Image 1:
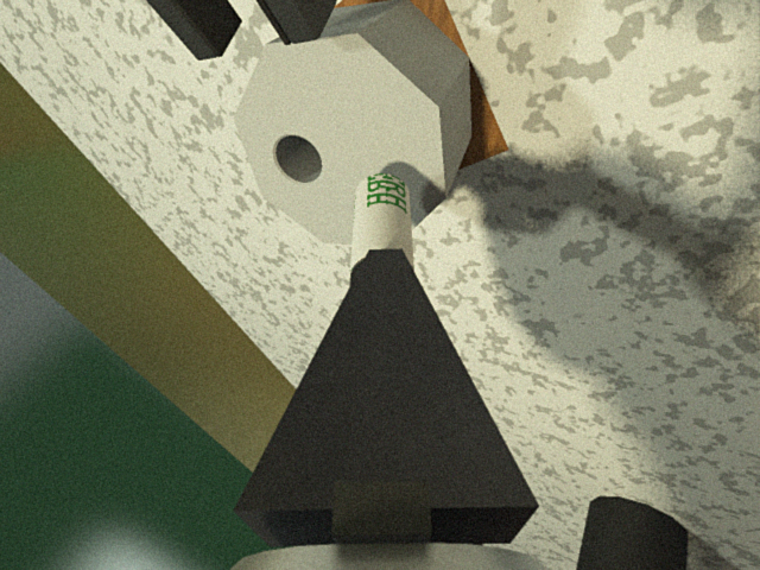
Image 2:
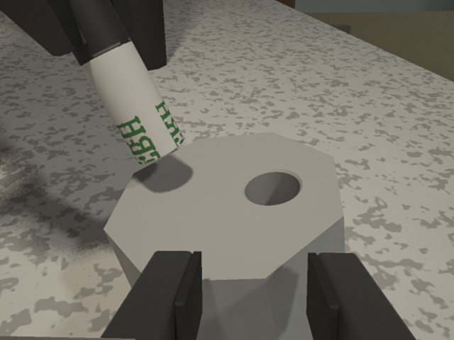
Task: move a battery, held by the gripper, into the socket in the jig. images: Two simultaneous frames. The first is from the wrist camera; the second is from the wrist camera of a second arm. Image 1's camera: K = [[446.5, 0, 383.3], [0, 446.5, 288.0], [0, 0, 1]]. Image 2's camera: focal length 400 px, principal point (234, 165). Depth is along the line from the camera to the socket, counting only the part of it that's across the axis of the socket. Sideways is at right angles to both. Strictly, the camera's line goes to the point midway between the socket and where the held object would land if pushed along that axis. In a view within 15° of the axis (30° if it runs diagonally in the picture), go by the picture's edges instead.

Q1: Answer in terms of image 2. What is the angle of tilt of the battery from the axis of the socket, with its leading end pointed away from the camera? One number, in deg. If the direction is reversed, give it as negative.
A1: -14

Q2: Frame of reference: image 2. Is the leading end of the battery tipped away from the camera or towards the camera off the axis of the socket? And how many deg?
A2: 14° towards

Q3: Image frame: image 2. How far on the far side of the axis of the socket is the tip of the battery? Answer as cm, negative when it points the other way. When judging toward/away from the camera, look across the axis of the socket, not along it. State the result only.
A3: +1.62

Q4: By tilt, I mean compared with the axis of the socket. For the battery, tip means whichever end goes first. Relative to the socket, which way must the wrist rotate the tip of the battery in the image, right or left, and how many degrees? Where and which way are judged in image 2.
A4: Left, 14 degrees
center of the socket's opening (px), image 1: (297, 160)
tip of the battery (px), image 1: (382, 195)
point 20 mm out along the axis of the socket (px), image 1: (272, 186)
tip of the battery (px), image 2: (161, 151)
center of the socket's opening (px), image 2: (271, 186)
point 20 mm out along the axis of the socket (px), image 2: (264, 136)
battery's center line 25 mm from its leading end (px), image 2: (125, 87)
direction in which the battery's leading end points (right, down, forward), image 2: [0.42, 0.84, 0.33]
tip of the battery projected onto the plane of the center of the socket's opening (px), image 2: (171, 183)
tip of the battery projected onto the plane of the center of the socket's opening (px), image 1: (394, 176)
